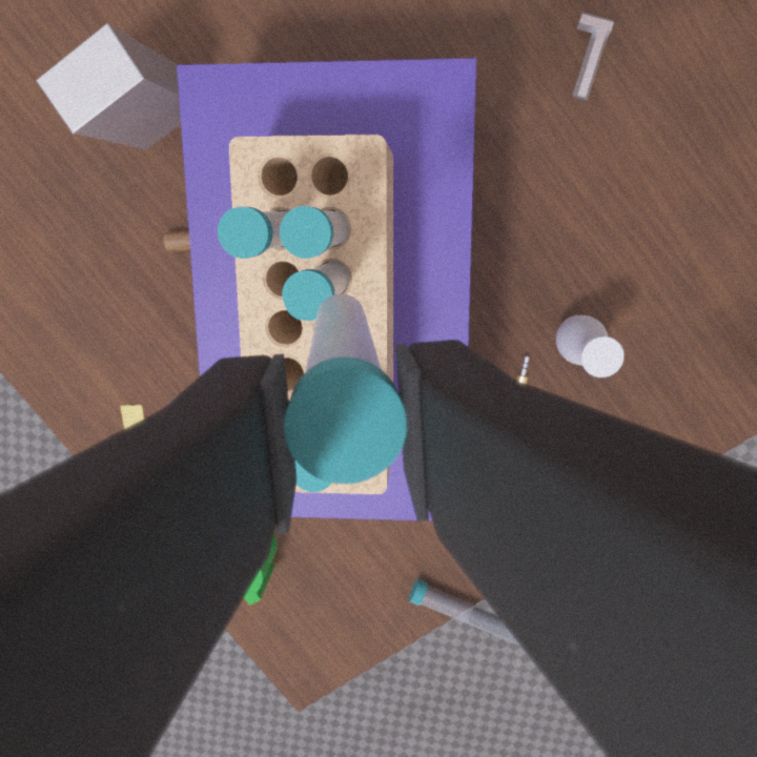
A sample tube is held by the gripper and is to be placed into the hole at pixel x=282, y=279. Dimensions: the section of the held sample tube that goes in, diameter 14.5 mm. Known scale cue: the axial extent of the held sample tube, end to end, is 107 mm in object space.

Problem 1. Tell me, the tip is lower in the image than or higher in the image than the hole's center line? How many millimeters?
2 mm lower

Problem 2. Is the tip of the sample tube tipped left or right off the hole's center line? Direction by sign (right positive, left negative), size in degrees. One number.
-8

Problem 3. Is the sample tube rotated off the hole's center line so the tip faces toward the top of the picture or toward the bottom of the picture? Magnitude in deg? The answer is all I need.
0°

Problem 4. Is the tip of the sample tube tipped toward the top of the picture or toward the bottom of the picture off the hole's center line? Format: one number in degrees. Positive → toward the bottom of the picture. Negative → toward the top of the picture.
0
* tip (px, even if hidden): (341, 317)
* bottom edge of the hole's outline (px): (283, 297)
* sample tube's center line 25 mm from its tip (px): (341, 331)
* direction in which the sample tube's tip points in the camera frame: [-0.06, -0.24, 0.97]
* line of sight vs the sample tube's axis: 8°
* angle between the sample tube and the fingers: 0°

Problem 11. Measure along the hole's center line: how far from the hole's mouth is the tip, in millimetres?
Can't tell exactly from nearly end-on: probably 73 to 104 mm. A side view would help.
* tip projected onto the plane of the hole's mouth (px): (367, 285)
